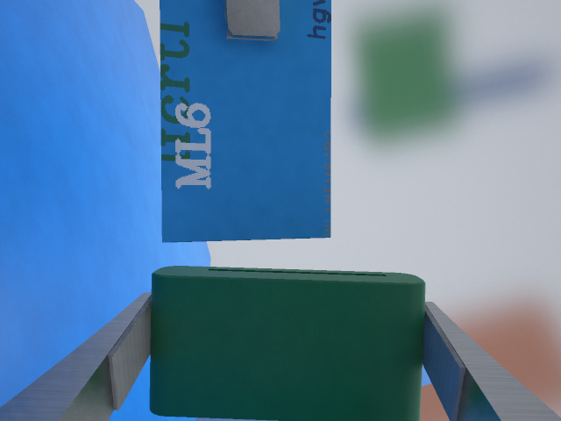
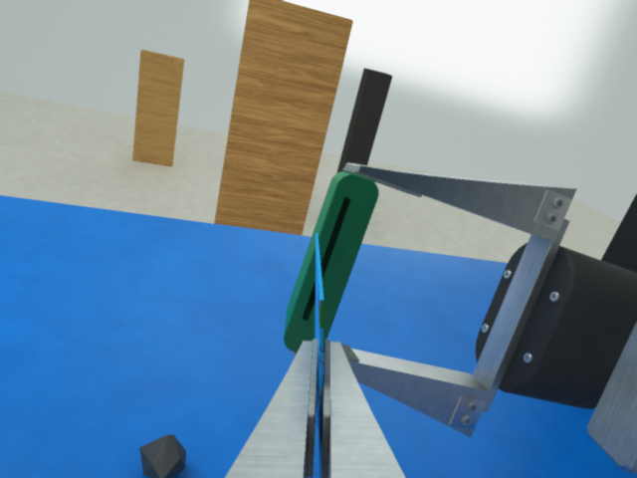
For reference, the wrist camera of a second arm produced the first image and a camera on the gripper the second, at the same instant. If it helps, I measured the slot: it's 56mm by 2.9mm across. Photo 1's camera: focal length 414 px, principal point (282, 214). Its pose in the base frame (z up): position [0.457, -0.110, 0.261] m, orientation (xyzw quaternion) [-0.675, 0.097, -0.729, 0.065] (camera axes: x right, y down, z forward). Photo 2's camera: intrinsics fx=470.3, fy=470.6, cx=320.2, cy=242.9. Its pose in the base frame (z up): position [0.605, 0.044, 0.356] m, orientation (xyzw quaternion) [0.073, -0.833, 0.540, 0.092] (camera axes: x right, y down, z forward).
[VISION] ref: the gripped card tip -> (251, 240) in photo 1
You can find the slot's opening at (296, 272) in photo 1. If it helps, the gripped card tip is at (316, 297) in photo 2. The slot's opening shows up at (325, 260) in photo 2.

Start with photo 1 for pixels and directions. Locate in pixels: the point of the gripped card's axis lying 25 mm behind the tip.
(251, 160)
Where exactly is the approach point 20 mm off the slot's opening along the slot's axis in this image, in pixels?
(298, 209)
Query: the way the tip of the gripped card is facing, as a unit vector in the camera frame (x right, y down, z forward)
[0.00, 1.00, 0.03]
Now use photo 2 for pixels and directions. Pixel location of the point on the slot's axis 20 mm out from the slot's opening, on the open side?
(328, 270)
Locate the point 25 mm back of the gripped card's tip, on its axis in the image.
(317, 319)
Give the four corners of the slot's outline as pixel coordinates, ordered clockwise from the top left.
(344, 196), (351, 199), (308, 320), (301, 318)
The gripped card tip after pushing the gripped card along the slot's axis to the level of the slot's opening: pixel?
(315, 291)
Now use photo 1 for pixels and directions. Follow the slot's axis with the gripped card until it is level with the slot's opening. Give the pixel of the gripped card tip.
(250, 271)
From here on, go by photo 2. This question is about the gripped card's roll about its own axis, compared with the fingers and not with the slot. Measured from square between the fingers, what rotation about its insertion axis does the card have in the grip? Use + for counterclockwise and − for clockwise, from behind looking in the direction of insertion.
2°
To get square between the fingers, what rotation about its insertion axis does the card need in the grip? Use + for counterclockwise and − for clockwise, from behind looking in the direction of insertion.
-2°
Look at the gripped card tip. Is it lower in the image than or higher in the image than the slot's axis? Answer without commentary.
Lower
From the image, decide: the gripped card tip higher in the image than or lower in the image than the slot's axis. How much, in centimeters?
1.37 cm lower
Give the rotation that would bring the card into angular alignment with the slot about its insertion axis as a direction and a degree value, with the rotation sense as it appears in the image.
clockwise 19 deg
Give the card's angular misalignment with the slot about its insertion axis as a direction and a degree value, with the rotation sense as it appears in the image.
anticlockwise 19 deg
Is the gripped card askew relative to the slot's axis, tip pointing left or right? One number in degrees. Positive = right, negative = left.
+1
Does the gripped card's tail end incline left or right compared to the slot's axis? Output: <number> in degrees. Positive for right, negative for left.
-1
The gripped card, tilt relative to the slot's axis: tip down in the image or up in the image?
Up
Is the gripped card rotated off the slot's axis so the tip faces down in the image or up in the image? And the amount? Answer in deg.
2° up
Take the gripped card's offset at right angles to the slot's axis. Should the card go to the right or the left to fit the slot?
It should go to the right.
